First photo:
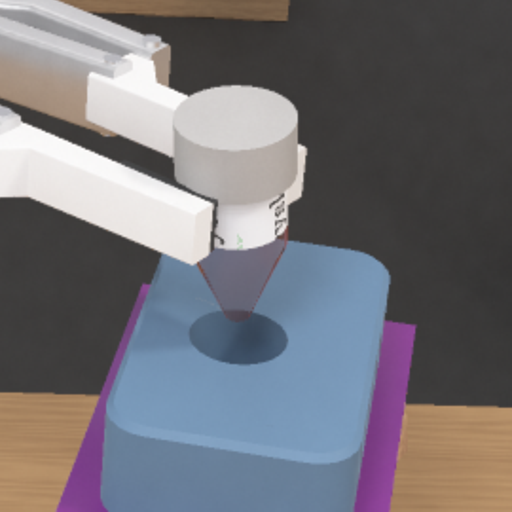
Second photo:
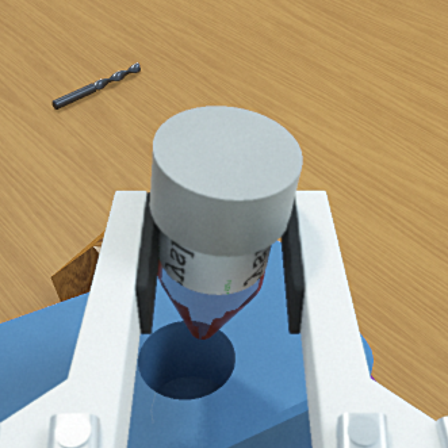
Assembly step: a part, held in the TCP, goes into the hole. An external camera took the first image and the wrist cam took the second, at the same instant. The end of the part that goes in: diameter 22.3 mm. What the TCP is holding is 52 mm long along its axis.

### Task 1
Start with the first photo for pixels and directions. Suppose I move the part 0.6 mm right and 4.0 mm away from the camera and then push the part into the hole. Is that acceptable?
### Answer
No. Swing the part's top 5° right and 5° away from the camera, pivoting on its lower end. Then make that move, and push it straight in.
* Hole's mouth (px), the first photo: [238, 336]
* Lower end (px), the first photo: [237, 314]
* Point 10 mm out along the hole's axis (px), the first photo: [242, 299]
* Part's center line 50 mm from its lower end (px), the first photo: [235, 125]
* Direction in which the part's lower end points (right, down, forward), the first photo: [0.01, 0.87, 0.49]
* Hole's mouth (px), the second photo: [186, 358]
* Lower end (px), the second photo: [202, 329]
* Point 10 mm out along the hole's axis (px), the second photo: [185, 330]
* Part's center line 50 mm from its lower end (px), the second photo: [227, 158]
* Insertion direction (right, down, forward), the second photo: [-0.01, 0.75, 0.66]
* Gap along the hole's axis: 8.4 mm
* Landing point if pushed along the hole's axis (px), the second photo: [202, 352]
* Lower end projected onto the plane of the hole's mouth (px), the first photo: [234, 345]
